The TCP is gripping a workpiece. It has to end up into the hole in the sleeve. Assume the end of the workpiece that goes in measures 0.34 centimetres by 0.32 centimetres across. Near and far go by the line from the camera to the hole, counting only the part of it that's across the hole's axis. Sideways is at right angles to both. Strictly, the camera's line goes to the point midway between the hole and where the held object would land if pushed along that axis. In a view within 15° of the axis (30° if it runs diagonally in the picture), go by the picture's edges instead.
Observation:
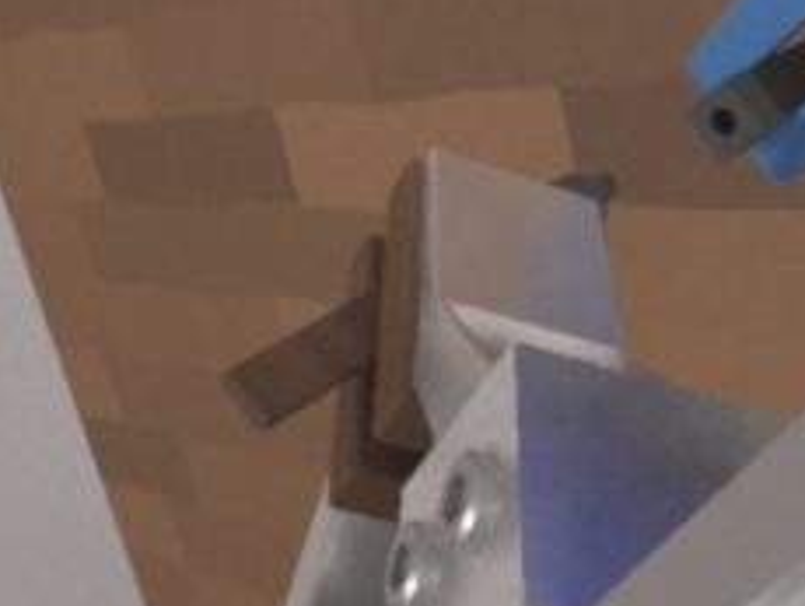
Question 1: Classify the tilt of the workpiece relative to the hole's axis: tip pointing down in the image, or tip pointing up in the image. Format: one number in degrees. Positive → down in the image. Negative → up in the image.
-2
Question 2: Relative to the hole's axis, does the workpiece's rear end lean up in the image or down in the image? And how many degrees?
Down, 2°
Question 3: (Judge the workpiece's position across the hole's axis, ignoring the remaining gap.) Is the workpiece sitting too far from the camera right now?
No
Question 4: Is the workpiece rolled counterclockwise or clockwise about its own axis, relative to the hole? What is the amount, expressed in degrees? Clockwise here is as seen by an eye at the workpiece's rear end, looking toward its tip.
Unclear from this view: somewhere between 15° clockwise and 21° counterclockwise. I'd look again from closer, or from another side.
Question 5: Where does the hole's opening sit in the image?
(723, 122)
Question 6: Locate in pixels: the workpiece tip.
(607, 184)
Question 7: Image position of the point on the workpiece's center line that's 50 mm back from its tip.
(271, 385)
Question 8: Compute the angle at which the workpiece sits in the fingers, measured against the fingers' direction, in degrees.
43°
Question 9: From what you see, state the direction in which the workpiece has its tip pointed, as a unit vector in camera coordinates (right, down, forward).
[0.65, -0.34, 0.68]
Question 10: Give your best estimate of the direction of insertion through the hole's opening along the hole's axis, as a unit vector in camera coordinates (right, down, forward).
[0.66, -0.30, 0.69]
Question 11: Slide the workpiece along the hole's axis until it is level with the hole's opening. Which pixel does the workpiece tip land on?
(729, 119)
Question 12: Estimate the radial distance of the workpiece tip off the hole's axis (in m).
0.0010 m
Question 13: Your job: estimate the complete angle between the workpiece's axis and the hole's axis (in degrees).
2°
